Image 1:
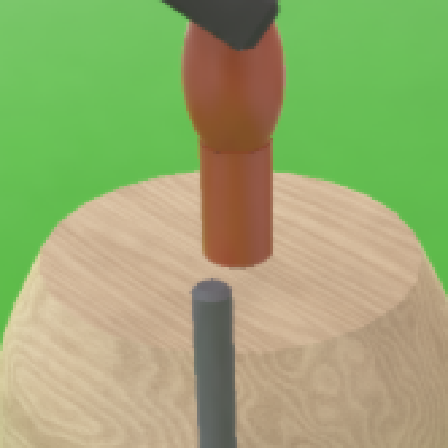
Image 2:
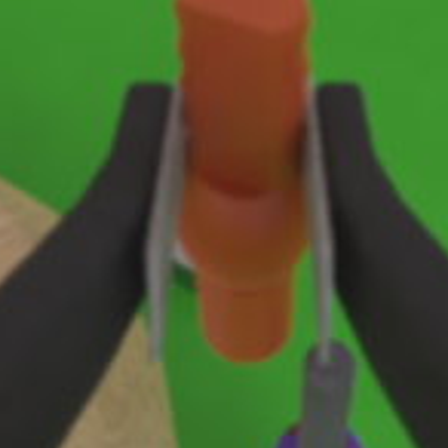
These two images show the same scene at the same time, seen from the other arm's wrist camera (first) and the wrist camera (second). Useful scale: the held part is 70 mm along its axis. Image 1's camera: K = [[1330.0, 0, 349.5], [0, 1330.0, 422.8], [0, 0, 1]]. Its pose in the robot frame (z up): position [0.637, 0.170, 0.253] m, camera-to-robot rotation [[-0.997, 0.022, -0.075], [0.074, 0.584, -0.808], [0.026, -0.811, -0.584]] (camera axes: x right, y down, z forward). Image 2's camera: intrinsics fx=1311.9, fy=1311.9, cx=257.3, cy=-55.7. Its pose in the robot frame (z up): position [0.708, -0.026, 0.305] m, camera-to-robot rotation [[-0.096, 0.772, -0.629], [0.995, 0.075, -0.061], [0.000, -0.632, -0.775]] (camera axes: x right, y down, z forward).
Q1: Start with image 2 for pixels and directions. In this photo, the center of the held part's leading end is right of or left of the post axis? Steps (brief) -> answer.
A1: Bottom at [246, 319], post at [330, 361]
Gap along the axis ≈ 0.1 mm
Pushed straight on, it lands at [246, 320]
Its miss has a component of 85.4 px left
Scale that way ≈ 7.81 px/mm
Offset = 85.4 / 7.81 = 10.9 mm
Answer: Left
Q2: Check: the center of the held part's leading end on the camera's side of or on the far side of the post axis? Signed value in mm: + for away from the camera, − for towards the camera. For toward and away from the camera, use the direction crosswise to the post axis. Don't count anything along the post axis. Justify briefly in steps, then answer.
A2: Image 2: bottom at [246, 319], post at [330, 361]
Image 1: bottom at [238, 252], post at [211, 285]
Let g be the gap along the axis, d the offset away from image 2's camera, and s the offset to the right in image 2
s ≈ -10.9 mm
In image 2 it looks 3.7 mm out along the axis: 0.37 g + 0.93 d + 0.08 s = 3.7
In image 1 it looks 5.6 mm out along the axis: 0.87 g - 0.5 s = 5.6
Solving: g = 0.2 mm, d = 4.8 mm
Answer: +4.8
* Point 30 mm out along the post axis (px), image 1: [204, 114]
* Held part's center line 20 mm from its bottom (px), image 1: [235, 143]
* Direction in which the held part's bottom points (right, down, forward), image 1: [-0.03, 0.81, 0.58]
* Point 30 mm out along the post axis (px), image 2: [342, 255]
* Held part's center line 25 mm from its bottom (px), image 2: [245, 230]
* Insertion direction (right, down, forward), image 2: [0.00, 0.63, 0.78]
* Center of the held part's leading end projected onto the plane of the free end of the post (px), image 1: [238, 252]
